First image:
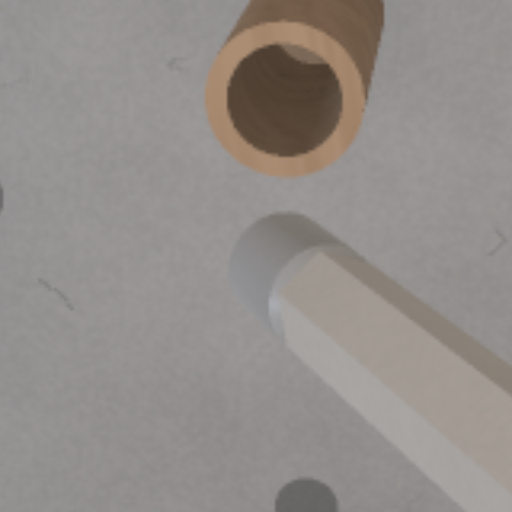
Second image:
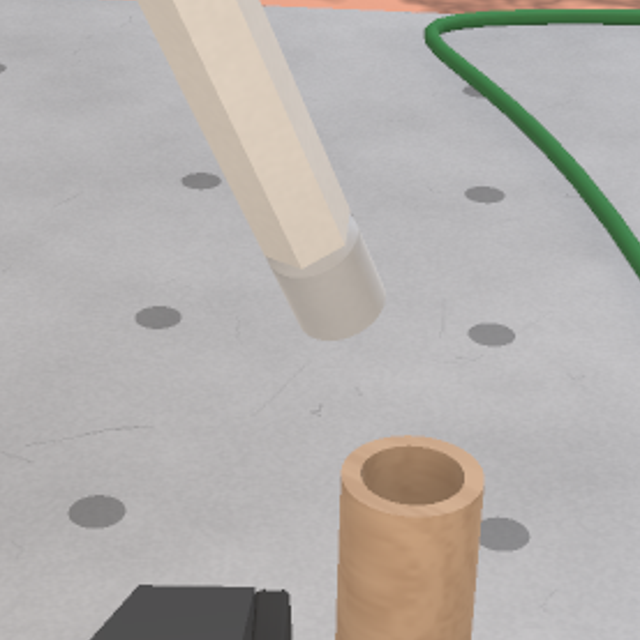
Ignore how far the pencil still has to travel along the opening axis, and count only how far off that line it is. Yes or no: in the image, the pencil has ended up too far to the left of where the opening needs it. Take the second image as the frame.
Yes

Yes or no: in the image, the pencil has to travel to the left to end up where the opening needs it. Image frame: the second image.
No

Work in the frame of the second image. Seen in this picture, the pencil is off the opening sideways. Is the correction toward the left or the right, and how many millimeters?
Toward the right, 6.4 mm

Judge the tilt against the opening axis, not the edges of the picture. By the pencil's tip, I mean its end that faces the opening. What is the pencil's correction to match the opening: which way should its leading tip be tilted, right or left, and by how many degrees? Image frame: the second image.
Left, 18 degrees

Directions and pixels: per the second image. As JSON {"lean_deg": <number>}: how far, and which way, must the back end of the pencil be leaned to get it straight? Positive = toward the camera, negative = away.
{"lean_deg": -20}

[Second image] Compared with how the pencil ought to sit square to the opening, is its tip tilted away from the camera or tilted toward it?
Away from the camera

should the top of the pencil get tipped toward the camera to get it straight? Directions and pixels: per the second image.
no

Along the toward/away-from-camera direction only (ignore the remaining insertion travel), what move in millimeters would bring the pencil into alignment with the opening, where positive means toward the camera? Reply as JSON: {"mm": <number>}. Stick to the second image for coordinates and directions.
{"mm": 5.8}
